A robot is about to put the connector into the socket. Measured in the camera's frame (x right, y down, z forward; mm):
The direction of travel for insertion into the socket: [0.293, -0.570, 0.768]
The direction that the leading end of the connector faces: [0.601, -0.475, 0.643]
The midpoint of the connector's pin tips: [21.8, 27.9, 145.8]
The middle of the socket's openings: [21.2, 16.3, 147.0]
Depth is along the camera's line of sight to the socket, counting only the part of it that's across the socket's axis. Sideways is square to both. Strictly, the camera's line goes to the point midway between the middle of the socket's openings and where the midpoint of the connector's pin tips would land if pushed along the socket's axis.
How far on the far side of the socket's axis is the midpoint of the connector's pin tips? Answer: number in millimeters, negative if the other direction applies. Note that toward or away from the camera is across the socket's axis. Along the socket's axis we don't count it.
8.2

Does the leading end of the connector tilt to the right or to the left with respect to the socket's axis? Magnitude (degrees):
right, 20°

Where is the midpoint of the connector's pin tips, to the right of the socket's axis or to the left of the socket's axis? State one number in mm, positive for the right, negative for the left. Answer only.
3.7
